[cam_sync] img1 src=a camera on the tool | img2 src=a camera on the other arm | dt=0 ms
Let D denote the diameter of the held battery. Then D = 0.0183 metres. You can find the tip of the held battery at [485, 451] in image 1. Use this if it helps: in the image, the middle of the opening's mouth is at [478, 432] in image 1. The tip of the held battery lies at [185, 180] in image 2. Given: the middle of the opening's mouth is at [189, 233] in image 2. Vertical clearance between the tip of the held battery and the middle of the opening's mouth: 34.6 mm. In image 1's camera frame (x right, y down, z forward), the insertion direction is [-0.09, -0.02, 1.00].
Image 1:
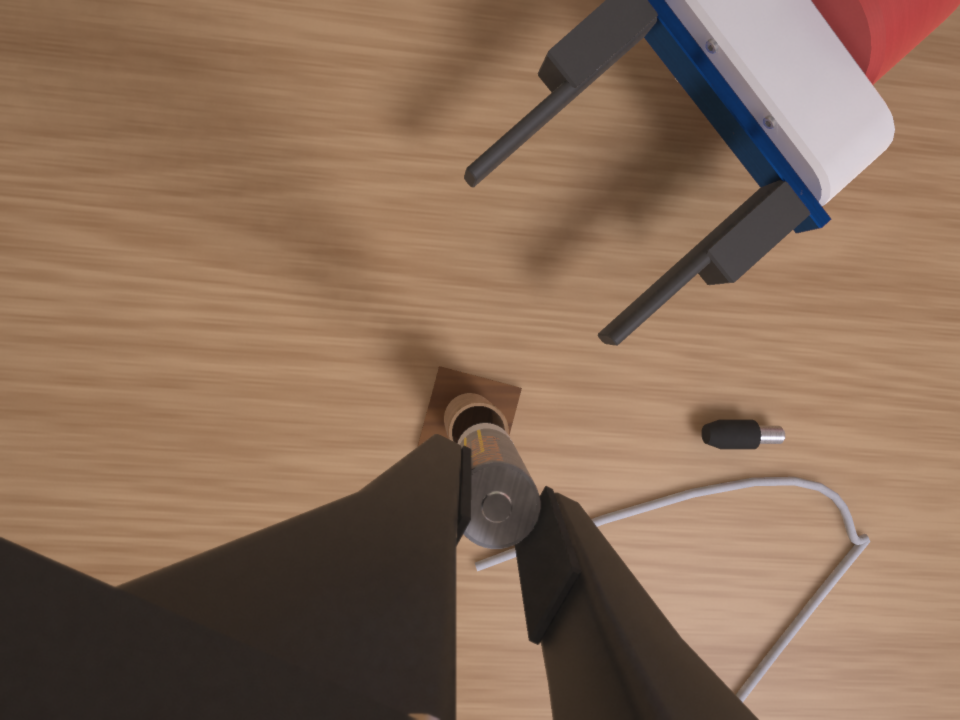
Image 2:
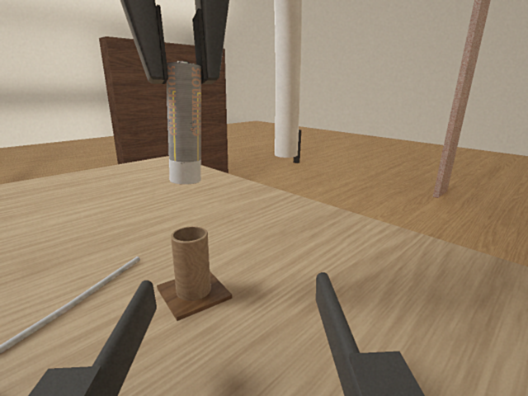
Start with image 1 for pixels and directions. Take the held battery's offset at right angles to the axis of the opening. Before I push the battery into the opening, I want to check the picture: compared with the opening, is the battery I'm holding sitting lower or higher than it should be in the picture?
lower

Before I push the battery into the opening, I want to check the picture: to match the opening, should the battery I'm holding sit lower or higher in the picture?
higher
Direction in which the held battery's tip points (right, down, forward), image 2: [-0.06, 0.95, 0.30]

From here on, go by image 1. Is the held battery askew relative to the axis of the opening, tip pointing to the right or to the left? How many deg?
Right, 4 degrees
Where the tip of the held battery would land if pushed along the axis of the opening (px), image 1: [475, 435]
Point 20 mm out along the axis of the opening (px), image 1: [483, 440]
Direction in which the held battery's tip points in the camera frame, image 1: [-0.03, -0.02, 1.00]
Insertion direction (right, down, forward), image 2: [-0.01, 0.94, 0.35]
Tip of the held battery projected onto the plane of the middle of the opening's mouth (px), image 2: [189, 232]
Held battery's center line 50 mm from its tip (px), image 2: [184, 93]
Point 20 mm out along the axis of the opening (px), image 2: [187, 204]

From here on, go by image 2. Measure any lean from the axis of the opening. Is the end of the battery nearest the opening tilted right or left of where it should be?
left

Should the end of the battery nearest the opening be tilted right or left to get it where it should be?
right
